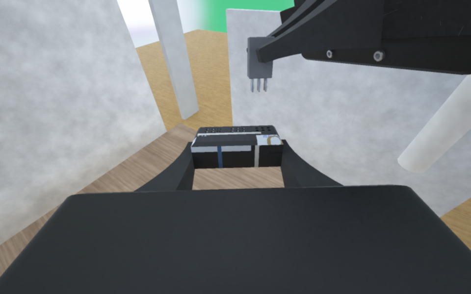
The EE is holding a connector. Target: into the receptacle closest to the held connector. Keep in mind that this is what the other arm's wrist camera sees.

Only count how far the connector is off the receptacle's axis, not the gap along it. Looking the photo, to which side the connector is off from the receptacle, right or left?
Left
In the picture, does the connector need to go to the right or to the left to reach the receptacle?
It needs to go to the right.
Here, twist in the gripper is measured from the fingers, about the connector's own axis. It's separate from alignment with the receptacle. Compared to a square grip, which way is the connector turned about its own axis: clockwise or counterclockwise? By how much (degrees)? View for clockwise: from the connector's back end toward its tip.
Unclear from this view: somewhere between 33° clockwise and 3° clockwise. A closer look or another angle would help.
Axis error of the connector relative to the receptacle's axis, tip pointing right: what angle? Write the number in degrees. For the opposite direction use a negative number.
0
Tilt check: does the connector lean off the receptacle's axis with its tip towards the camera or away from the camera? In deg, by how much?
away, 1°
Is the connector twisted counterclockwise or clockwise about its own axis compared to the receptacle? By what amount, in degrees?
Hard to tell from this view: somewhere between 4° clockwise and 26° counterclockwise. A closer look or another angle would help.
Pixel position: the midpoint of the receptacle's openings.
(263, 128)
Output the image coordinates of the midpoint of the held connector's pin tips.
(258, 91)
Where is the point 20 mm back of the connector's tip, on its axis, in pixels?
(260, 48)
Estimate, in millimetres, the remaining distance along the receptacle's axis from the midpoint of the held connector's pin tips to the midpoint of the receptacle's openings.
22.4 mm
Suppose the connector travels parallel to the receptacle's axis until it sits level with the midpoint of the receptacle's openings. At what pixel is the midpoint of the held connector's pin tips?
(257, 129)
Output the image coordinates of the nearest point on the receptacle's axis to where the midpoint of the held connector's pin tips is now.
(265, 90)
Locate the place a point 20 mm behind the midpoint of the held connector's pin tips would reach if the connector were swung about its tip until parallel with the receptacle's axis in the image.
(260, 48)
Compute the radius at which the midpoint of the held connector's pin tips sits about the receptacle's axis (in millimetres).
3.6 mm
